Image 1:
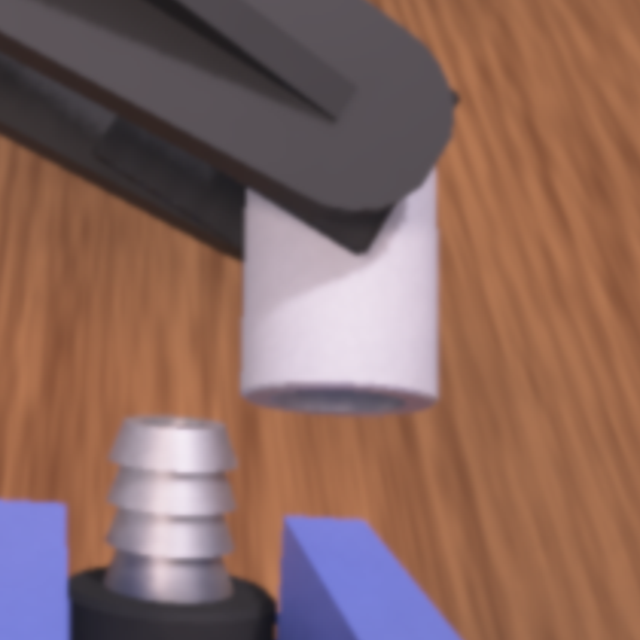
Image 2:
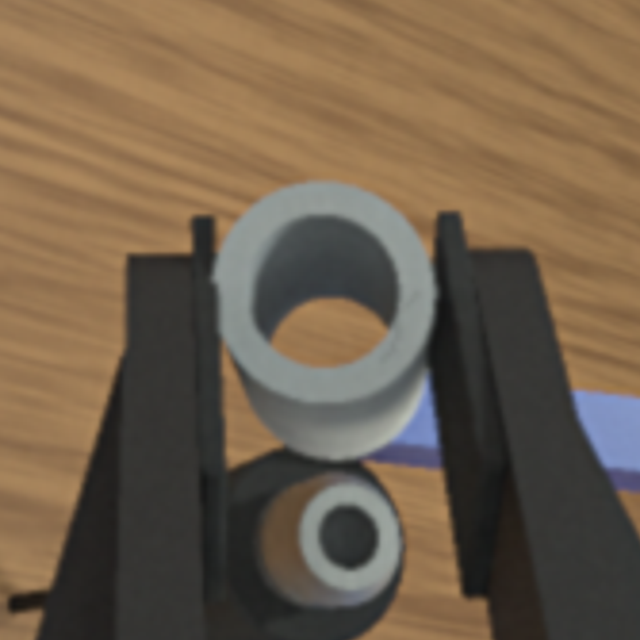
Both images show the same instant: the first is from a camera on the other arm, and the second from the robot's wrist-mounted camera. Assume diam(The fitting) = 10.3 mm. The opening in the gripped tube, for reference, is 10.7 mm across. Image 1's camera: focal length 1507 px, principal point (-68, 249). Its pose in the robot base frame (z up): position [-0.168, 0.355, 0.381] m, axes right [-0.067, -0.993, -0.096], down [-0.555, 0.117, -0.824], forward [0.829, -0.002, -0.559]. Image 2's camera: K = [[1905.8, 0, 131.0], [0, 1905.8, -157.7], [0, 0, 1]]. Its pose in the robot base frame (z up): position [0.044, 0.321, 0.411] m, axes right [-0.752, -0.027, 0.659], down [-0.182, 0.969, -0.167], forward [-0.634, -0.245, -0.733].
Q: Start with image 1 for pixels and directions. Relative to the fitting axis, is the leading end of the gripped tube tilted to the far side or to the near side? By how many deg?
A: near side, 15°
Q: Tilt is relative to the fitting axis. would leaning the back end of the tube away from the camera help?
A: no
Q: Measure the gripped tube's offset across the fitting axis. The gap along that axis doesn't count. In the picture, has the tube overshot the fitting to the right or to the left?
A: It has overshot to the right.
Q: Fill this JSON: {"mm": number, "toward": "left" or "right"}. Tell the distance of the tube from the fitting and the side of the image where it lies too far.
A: {"mm": 12.8, "toward": "right"}
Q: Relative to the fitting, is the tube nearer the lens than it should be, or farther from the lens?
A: Farther
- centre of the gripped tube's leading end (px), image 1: (337, 401)
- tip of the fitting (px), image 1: (174, 422)
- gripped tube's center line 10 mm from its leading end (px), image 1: (338, 281)
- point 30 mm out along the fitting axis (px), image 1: (188, 47)
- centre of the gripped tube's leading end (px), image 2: (332, 363)
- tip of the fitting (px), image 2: (348, 536)
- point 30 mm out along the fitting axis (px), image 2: (459, 513)
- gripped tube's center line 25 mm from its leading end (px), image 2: (323, 299)
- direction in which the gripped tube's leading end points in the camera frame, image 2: [0.12, 0.43, 0.90]
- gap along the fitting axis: 0.0020 m
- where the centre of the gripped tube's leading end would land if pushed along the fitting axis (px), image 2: (326, 366)
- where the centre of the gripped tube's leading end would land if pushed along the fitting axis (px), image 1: (336, 426)
